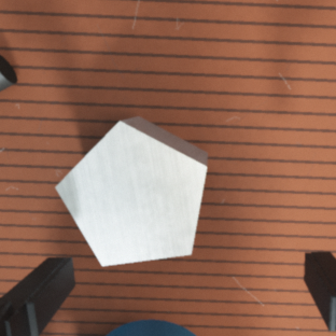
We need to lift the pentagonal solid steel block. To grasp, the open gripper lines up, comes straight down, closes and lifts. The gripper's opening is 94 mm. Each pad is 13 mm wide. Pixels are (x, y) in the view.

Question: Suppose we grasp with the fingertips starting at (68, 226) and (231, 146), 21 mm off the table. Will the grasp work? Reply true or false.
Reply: true
